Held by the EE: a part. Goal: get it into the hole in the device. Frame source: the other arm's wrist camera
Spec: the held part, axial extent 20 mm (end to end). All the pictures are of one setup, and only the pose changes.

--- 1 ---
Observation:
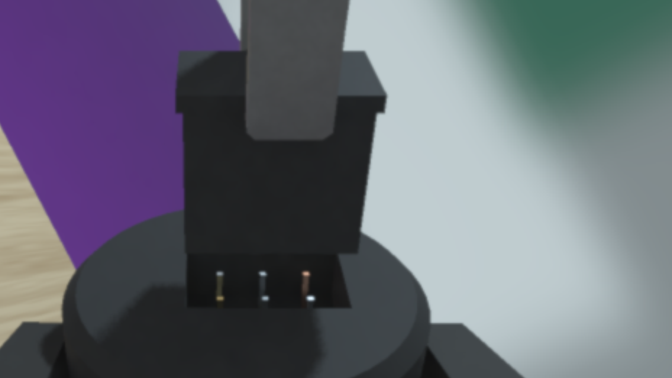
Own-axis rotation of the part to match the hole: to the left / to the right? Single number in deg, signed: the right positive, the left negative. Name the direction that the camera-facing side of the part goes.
0

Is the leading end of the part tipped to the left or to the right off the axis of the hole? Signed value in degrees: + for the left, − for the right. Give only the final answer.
0

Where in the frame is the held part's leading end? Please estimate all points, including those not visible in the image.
[267, 226]

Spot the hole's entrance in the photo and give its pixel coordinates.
[264, 276]

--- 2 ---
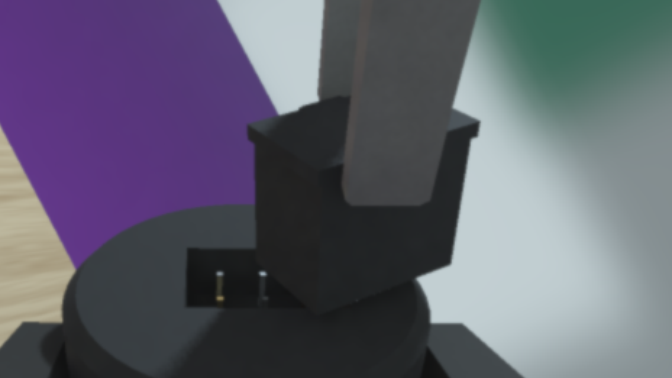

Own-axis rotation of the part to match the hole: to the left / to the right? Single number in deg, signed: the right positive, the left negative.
-28

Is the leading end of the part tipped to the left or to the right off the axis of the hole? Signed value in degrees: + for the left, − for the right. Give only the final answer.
-3

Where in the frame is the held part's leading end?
[351, 265]

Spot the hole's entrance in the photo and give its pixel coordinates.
[264, 276]

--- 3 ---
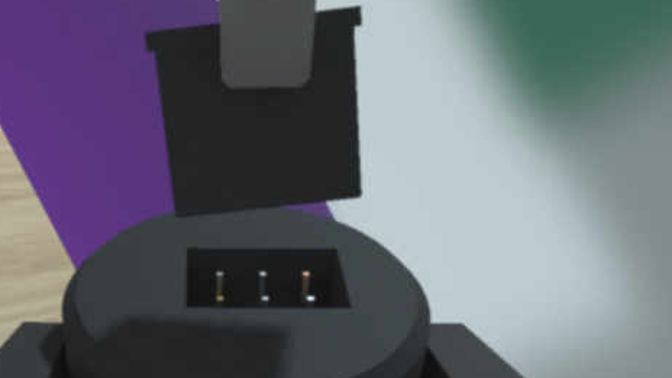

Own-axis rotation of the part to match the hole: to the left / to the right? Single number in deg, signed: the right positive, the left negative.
0

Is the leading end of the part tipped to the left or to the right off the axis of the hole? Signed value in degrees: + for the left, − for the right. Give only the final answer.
-8

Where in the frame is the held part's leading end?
[264, 196]

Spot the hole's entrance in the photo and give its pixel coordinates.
[264, 276]

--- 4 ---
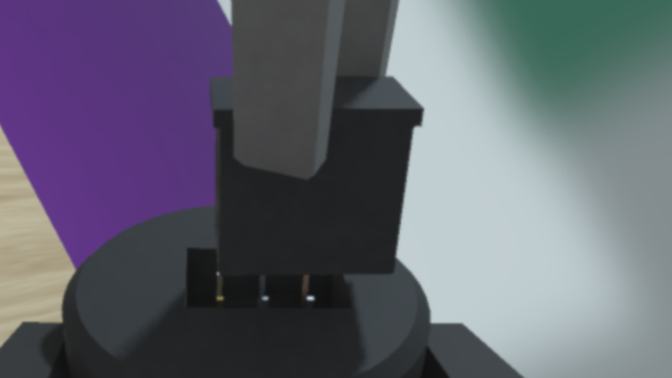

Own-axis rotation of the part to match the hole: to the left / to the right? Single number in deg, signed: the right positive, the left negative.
-1

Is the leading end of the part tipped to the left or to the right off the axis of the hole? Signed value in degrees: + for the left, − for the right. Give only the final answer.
-1

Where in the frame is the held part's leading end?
[298, 250]

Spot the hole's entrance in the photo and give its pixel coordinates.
[264, 276]

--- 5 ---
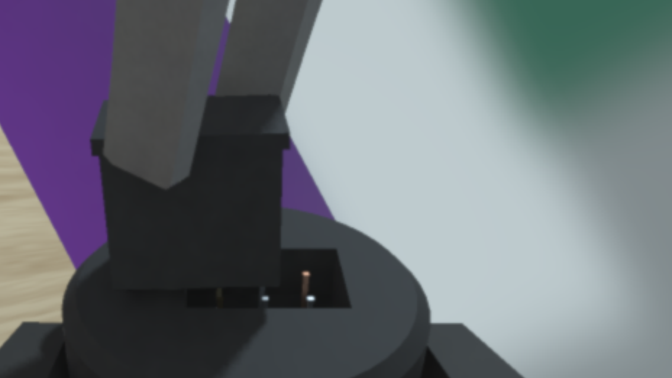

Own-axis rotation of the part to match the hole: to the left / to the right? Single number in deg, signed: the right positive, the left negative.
-1

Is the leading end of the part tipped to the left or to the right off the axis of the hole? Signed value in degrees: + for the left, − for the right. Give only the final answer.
-2

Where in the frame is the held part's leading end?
[196, 263]

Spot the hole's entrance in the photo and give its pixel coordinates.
[264, 276]

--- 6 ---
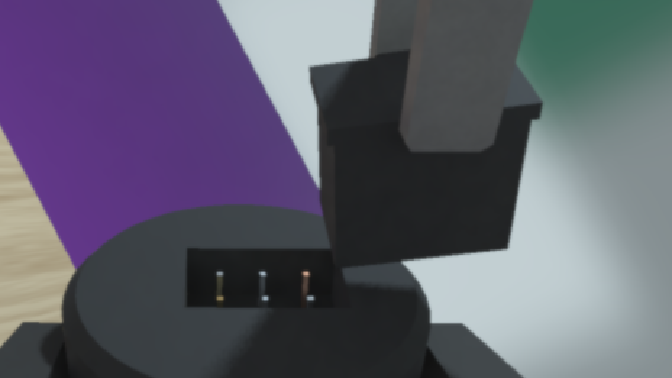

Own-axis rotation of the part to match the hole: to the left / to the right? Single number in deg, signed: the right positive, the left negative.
-1

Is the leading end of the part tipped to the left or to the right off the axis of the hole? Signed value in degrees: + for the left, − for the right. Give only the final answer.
-6

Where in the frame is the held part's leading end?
[408, 225]

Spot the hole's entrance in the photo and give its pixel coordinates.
[264, 276]

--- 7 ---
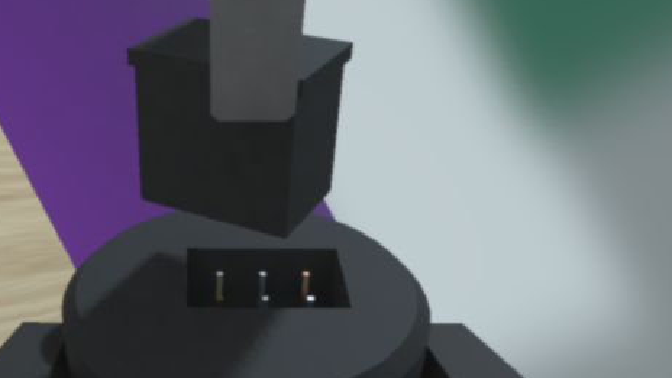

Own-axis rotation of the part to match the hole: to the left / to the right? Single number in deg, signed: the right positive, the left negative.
29

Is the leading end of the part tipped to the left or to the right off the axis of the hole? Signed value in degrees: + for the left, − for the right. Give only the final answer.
0

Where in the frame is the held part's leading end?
[236, 197]

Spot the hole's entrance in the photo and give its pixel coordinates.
[264, 276]

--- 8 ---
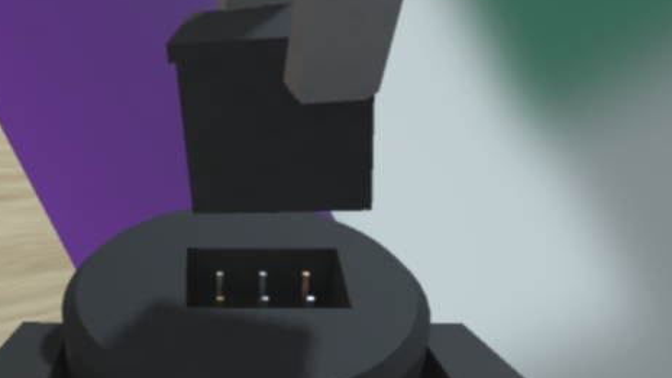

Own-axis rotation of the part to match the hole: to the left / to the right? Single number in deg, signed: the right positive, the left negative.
9

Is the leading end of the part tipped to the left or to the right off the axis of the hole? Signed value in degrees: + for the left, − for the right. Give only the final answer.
-6

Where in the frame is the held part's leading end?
[285, 188]

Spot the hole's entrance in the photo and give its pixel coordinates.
[264, 276]
